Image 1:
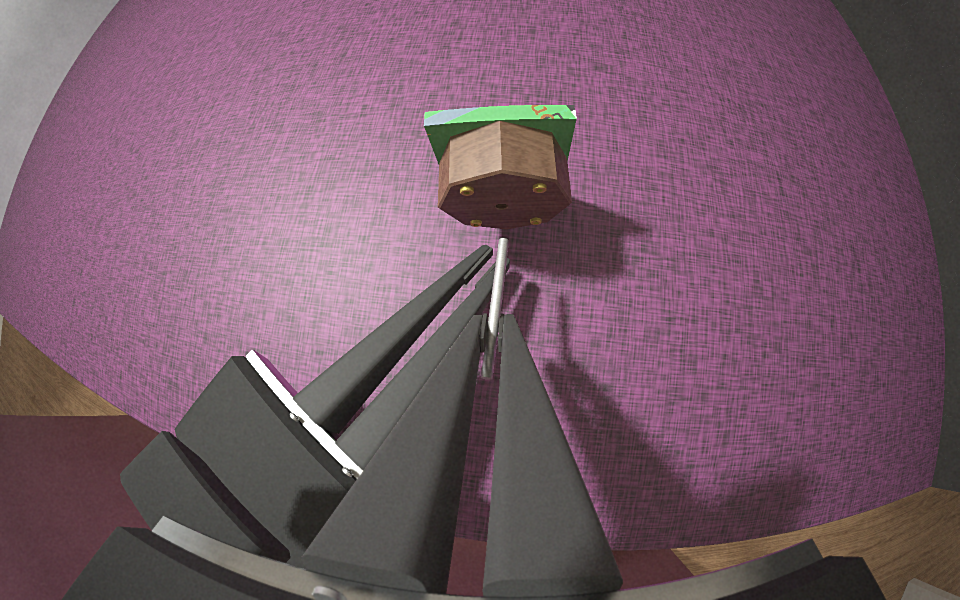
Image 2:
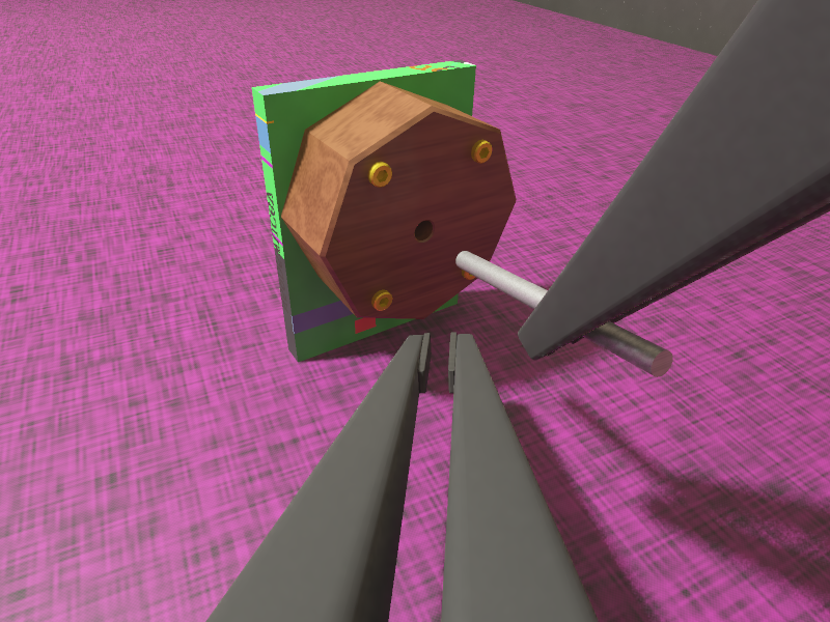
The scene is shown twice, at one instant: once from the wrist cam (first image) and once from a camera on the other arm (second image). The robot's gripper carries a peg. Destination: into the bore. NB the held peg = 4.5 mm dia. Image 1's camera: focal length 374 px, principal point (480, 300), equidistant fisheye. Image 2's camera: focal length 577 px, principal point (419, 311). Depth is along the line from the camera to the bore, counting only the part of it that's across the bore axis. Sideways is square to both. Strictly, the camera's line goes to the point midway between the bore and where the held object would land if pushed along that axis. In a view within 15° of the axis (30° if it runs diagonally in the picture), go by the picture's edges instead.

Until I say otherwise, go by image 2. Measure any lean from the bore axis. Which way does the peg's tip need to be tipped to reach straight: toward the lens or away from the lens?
Toward the lens, by 14°.

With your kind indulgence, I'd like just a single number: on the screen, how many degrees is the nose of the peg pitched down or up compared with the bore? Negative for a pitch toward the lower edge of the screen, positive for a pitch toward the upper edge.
-5°

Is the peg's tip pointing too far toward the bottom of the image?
Yes
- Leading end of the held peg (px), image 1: (503, 240)
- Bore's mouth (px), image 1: (501, 206)
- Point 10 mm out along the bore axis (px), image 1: (502, 226)
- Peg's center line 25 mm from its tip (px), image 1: (497, 291)
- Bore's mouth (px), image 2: (424, 231)
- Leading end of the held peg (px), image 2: (464, 259)
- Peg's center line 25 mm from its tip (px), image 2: (524, 291)
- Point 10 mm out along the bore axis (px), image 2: (446, 247)
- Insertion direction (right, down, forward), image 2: [-0.55, -0.50, 0.67]
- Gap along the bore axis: 16.7 mm
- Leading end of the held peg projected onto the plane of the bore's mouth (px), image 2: (426, 231)
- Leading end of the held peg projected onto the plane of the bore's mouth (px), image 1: (502, 207)

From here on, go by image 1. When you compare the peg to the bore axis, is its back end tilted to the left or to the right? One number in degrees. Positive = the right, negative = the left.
-7

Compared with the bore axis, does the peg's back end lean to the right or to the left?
Left
